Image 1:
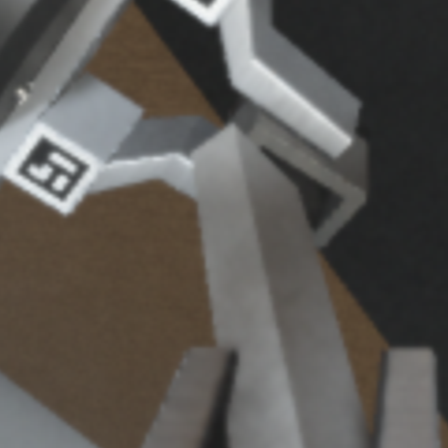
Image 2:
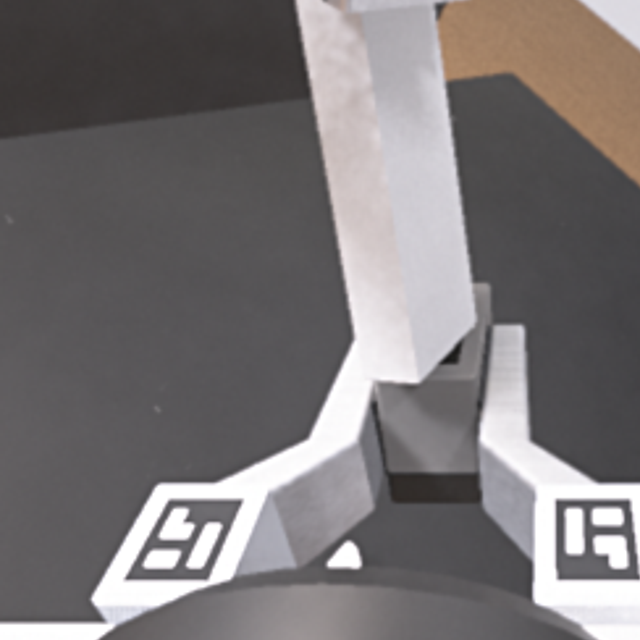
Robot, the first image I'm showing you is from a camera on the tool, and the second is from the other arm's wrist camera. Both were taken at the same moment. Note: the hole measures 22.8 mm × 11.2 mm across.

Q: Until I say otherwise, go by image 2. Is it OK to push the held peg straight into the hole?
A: No. Tilt the held peg's back end 3° right and 13° closer to the camera, pivoting on its tip. Roll it 18° counterclockwise, as seen from its back end. Move the held peg 3 mm right and 11 mm farther from the camera. Then push it straight in.
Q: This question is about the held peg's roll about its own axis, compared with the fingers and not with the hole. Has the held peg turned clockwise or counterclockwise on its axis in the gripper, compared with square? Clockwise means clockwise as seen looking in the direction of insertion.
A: counterclockwise
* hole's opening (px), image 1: x=289, y=190
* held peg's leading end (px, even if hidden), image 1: x=245, y=169
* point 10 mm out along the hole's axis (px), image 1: x=286, y=216
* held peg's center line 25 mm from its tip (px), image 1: x=261, y=240
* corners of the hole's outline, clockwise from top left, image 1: x=261, y=146, x=346, y=199, x=316, y=231, x=232, y=181
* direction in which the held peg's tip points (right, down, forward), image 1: [-0.30, -0.53, 0.79]
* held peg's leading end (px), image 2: x=424, y=352
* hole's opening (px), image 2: x=437, y=324
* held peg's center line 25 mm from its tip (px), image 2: x=404, y=222
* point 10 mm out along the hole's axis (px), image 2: x=434, y=283
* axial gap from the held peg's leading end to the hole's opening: 3 mm
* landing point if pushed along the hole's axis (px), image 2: x=425, y=363
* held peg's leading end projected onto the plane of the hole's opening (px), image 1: x=246, y=162
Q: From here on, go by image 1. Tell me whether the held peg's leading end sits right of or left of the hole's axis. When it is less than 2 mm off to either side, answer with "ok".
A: left
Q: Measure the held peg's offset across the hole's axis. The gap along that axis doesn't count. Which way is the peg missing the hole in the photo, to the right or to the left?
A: It's missing it to the left.
